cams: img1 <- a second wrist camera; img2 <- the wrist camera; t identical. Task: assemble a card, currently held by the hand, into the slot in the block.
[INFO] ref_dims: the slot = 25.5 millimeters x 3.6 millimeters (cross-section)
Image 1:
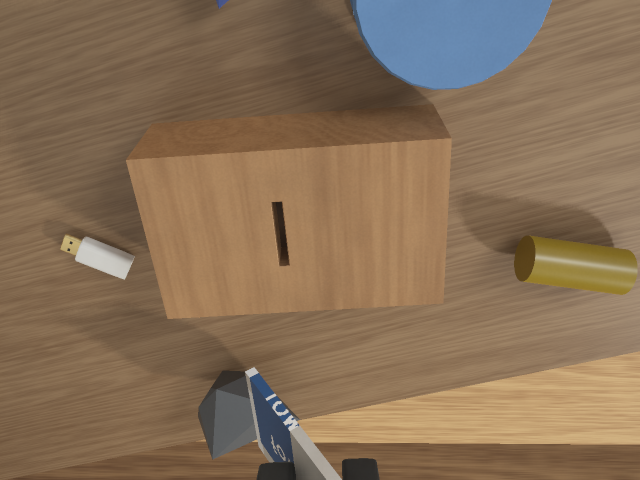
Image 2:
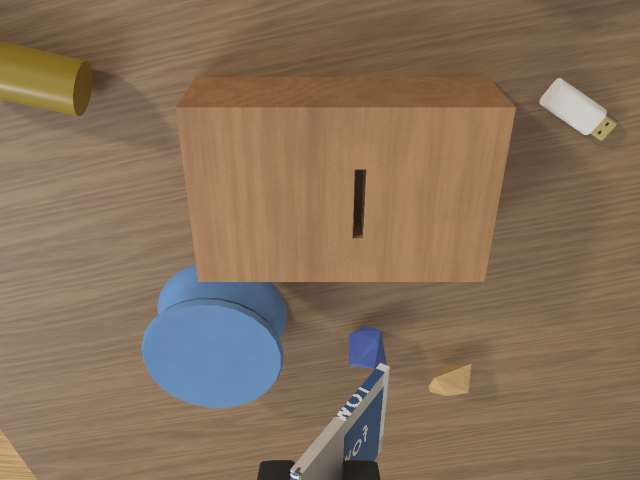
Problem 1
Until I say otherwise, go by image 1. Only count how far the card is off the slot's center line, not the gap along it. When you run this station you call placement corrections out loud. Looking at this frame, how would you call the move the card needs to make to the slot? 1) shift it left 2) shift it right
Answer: 2

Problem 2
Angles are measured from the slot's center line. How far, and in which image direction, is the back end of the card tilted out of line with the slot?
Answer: 33° to the right

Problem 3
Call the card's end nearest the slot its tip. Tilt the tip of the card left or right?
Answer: Right

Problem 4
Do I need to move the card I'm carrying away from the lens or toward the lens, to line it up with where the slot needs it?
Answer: I need to move it away from the lens.
